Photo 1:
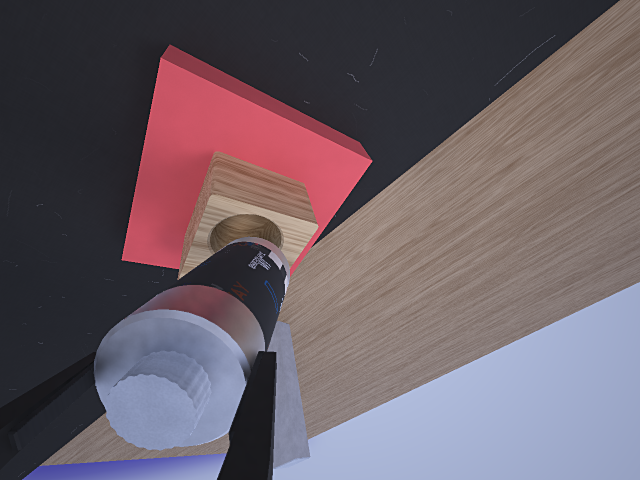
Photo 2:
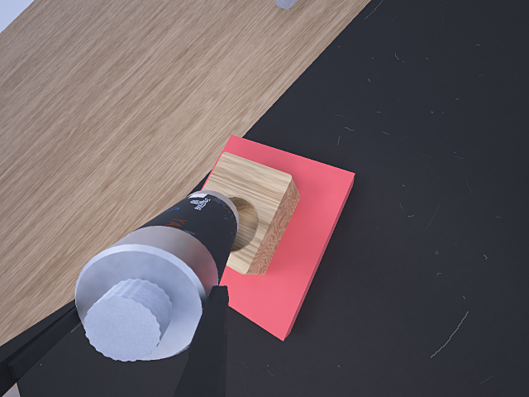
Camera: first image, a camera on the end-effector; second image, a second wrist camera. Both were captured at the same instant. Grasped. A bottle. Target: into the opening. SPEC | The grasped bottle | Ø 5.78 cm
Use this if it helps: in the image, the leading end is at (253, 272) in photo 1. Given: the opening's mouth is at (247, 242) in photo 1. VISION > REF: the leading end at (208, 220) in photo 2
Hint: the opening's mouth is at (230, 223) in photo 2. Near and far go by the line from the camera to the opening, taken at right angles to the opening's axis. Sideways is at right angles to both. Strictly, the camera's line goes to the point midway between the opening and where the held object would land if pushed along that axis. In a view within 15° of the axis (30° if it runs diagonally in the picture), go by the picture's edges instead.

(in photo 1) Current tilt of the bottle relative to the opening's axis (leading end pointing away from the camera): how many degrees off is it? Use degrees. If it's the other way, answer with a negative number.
31
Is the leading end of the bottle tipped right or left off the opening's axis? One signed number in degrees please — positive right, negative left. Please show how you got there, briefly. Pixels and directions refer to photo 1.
Leading end at (253, 272)
50 mm back along its center line: (233, 300)
If it were straight, that would be at (257, 331)
The difference has a component of 21.8 px left
At about 1.66 px/mm, that's 21.8 / 1.66 = 13.1 mm
Its tail end leans asin(13.1 / 50) = 15° that way, so its leading end points right
Final answer: 15
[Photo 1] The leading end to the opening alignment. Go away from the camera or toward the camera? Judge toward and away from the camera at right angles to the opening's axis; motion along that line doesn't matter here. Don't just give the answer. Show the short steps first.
Photo 1: leading end at (253, 272), opening at (247, 242)
Photo 2: leading end at (208, 220), opening at (230, 223)
Let g be the gap along the axis, d the offset away from photo 1's camera, and s the offset to the right in photo 1
s ≈ 3.5 mm
In photo 1 it looks 23.3 mm out along the axis: 0.7 g + 0.71 d - 0.01 s = 23.3
In photo 2 it looks 6.2 mm across the axis (down is positive): -0.92 d + 0.4 s = 6.2
Solving: g = 38.6 mm, d = -5.2 mm
Final answer: away
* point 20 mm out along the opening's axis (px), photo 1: (247, 259)
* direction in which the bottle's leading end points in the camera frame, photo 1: [0.00, -0.22, 0.97]
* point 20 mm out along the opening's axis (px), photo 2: (221, 218)
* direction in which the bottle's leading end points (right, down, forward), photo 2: [0.00, -0.22, 0.97]
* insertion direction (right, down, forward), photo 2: [0.27, 0.30, 0.91]
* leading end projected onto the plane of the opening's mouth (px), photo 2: (226, 227)
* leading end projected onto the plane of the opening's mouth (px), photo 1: (250, 238)
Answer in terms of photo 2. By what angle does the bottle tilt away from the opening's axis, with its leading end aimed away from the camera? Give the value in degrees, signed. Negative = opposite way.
28
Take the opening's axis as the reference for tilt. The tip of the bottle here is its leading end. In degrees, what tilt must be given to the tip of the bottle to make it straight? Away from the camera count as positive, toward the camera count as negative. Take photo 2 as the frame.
-28°
